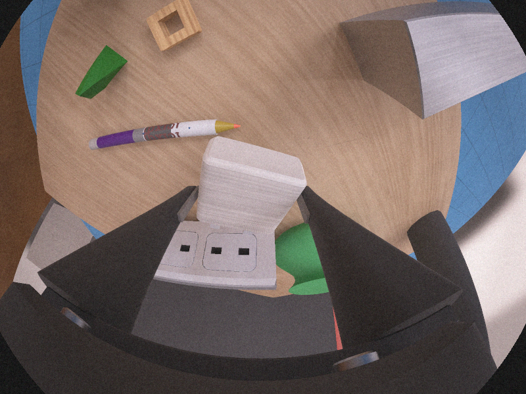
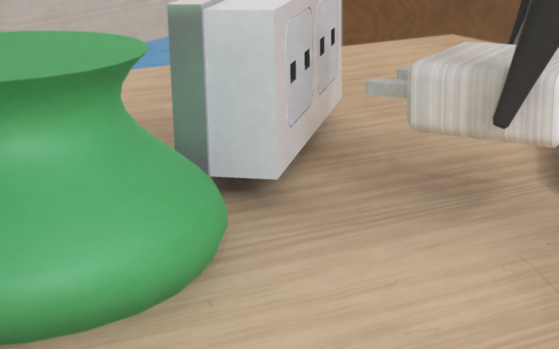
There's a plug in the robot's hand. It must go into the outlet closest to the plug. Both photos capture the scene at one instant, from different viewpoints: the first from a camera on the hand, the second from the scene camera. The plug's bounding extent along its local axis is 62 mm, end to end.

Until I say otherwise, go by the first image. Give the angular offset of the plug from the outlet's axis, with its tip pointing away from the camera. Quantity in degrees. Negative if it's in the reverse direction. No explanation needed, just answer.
6
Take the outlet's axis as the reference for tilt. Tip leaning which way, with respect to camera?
Away from the camera.
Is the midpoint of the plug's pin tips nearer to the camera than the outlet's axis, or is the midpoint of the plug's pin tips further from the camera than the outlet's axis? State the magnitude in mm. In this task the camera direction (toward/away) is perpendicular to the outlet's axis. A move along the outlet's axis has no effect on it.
1 mm further
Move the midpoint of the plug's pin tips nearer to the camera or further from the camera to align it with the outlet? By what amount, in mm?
1 mm nearer
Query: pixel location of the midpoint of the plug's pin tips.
[231, 229]
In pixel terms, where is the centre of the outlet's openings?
[229, 251]
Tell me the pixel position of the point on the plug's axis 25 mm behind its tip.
[239, 207]
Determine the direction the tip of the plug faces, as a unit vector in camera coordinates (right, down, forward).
[-0.31, 0.66, 0.68]
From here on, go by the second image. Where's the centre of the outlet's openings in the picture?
[300, 65]
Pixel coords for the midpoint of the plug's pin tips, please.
[385, 79]
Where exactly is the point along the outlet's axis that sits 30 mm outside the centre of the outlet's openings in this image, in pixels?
[393, 67]
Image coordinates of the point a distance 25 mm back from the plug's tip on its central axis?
[461, 86]
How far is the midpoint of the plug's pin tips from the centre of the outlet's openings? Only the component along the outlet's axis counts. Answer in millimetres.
28 mm
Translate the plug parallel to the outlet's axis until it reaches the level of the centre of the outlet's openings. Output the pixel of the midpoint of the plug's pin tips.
[297, 77]
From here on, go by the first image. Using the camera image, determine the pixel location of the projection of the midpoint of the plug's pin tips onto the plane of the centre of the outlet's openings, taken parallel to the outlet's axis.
[235, 247]
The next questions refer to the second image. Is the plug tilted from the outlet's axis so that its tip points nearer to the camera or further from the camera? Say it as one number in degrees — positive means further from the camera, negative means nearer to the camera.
18
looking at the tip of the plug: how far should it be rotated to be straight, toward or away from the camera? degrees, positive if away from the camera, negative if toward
-18°
